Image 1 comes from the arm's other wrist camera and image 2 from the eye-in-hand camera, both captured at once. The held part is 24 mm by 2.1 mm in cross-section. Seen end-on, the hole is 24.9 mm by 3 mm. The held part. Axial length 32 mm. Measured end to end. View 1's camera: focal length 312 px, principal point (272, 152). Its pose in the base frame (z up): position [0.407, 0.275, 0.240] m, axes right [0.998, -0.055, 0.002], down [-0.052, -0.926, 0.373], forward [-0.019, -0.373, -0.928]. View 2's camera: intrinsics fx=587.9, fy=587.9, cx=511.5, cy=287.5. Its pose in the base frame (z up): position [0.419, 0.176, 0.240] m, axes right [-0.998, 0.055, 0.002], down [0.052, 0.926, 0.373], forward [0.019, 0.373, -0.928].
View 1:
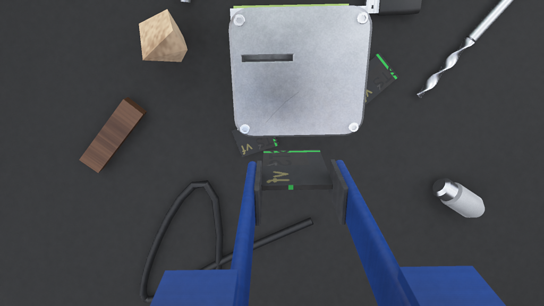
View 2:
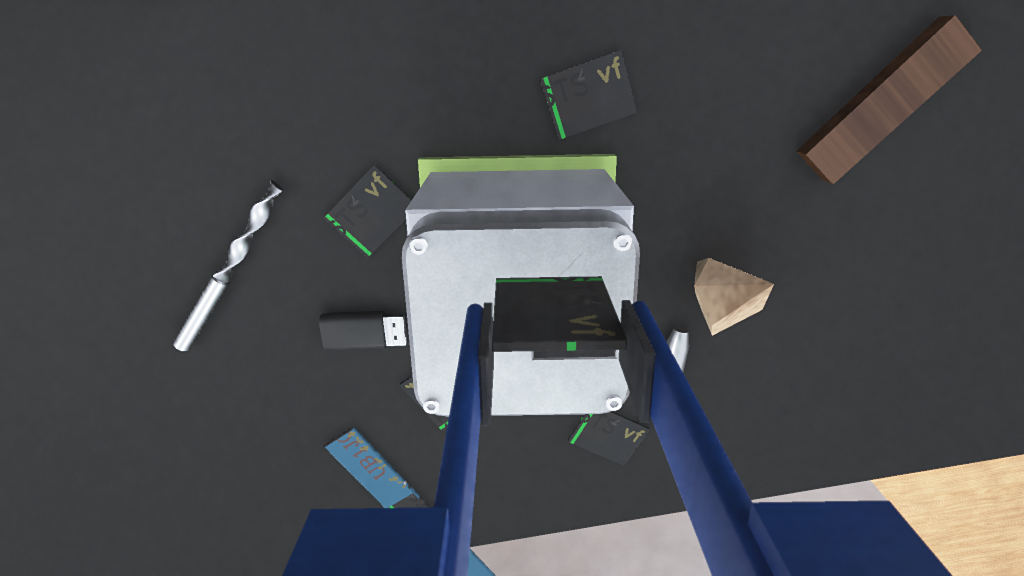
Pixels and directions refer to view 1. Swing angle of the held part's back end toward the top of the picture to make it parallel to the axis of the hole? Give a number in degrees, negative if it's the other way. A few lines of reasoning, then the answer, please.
Leading end at (291, 152)
30 mm back along its center line: (296, 184)
If it were straight, that would be at (296, 184)
The difference has a component of 0.0 px toward the top of the picture
At about 2.6 px/mm, that's 0.0 / 2.6 = 0.0 mm
Its back end leans asin(0.0 / 30) = 0° that way
=> 0
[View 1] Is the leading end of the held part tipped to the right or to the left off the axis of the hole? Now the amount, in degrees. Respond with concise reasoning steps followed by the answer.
Leading end at (291, 152)
30 mm back along its center line: (296, 184)
If it were straight, that would be at (296, 184)
The difference has a component of 0.0 px to the left
At about 2.92 px/mm, that's 0.0 / 2.92 = 0.0 mm
Its back end leans asin(0.0 / 30) = 0° that way
=> 0°
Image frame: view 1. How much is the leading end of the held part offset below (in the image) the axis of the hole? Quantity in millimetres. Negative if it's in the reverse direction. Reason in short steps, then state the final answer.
Leading end at (291, 152), hole at (267, 58)
Gap along the axis ≈ 32.0 mm
Pushed straight in, it lands at (287, 129)
Its miss has a component of 70.9 px toward the bottom of the picture
Scale that way ≈ 1.97 px/mm
Offset = 70.9 / 1.97 = 36.0 mm
=> +36.0
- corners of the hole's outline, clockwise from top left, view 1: (241, 55), (293, 54), (293, 61), (241, 62)
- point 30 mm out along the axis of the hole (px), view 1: (266, 65)
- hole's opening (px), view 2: (574, 353)
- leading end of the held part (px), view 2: (548, 281)
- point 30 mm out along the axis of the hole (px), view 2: (586, 409)
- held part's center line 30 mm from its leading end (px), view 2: (558, 341)
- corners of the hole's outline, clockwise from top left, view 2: (533, 349), (616, 348), (615, 357), (533, 358)
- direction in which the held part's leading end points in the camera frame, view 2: [0.00, -0.37, 0.93]
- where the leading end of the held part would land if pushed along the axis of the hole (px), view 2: (541, 239)
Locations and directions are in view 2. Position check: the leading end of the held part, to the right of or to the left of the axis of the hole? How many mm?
left, 3.0 mm
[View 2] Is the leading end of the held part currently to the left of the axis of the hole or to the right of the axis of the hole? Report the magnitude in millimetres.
left, 3.0 mm
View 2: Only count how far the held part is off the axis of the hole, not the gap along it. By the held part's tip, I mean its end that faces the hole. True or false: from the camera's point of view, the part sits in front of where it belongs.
True
